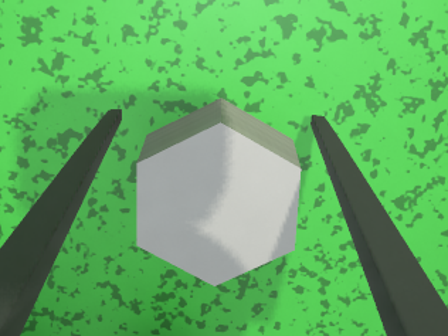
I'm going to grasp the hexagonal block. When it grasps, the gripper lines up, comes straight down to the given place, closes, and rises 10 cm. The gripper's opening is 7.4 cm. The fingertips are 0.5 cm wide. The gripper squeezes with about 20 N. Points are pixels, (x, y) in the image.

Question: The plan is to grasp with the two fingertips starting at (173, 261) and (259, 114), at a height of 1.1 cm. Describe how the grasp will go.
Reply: It's held firmly, and lifts cleanly.
